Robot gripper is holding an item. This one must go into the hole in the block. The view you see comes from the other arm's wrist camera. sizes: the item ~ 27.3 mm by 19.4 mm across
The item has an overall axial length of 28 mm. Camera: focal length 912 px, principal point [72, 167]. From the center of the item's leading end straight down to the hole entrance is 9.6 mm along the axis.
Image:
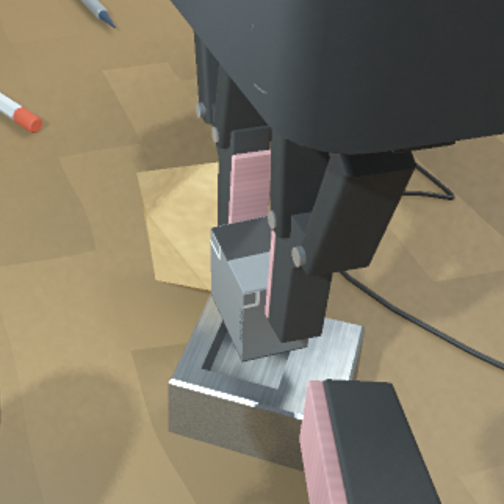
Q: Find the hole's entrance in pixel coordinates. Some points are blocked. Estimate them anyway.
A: [252, 344]
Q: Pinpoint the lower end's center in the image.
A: [257, 320]
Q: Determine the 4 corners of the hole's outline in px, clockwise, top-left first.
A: [229, 304], [300, 321], [277, 389], [201, 368]
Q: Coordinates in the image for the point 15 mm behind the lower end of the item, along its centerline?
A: [258, 284]
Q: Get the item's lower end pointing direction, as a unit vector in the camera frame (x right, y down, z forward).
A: [0.10, 0.78, 0.61]
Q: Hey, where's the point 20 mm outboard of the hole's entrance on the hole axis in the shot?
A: [256, 292]
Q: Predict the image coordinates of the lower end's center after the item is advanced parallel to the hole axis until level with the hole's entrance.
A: [255, 345]
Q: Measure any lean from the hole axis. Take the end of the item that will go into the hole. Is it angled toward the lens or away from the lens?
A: Away from the lens
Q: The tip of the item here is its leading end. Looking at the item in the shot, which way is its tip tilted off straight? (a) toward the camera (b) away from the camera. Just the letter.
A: b
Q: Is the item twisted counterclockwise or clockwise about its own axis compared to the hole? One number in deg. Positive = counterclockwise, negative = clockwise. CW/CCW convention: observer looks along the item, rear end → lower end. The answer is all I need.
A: +35
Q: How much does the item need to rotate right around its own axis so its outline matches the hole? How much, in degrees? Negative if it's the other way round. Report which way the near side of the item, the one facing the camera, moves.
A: -35
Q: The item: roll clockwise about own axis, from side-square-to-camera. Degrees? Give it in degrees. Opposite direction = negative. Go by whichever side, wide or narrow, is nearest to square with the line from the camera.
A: -22
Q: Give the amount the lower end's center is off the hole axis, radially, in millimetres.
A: 1.0 mm
